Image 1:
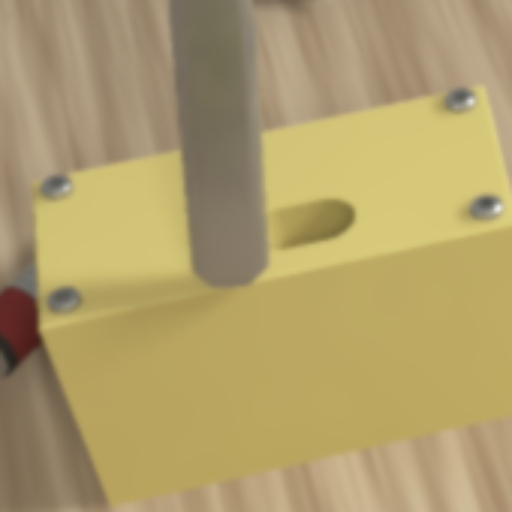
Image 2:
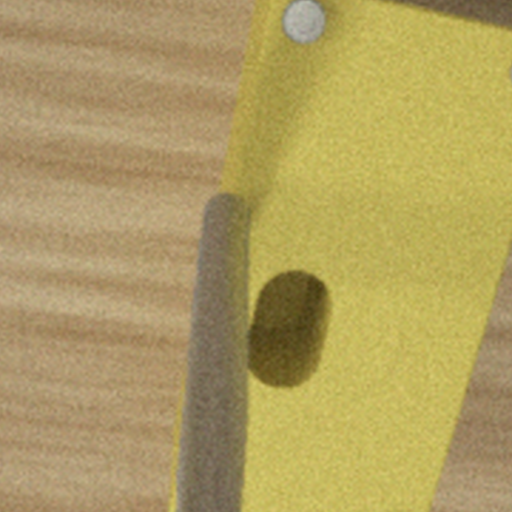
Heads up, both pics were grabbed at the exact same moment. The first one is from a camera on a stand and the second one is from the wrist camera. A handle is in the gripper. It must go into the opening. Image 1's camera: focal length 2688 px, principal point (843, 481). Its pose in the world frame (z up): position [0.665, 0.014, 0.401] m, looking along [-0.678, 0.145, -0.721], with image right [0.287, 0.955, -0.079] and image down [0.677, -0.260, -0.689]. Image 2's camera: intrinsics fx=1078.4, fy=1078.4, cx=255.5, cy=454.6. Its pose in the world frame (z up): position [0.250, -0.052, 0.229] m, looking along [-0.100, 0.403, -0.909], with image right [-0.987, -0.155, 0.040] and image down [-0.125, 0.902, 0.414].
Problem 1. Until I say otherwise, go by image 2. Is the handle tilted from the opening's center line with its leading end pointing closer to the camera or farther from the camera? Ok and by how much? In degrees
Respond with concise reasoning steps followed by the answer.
If it were straight, the handle would be seen about 13° from end-on
It's seen about 23° from end-on
Its back end leans 23 - 13 = 10° farther from the camera, so its leading end points closer to the camera
Final answer: closer, 10°
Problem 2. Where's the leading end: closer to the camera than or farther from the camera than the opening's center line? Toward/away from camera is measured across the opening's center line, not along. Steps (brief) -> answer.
Image 2: leading end at (223, 228), opening at (288, 330)
Image 1: leading end at (231, 279), opening at (303, 224)
Let g be the gap along the axis, d the offset away from image 2's camera, and s the offset to the right in image 2
s ≈ -8.2 mm
In image 2 it looks -18.5 mm out along the axis: 0.31 g + 0.95 d + 0.07 s = -18.5
In image 1 it looks -6.9 mm out along the axis: 0.78 g + 0.17 d + 0.6 s = -6.9
Solving: g = 1.7 mm, d = -19.4 mm
Final answer: closer
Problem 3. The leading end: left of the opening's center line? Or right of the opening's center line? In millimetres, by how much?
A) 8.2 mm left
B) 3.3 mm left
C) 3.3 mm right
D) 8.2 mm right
A
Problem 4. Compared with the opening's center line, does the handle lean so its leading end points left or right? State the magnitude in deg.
right, 3°
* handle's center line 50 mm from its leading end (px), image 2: (215, 387)
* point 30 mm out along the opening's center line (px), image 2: (302, 394)
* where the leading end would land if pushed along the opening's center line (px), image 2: (223, 226)
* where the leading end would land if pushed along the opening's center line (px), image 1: (233, 286)
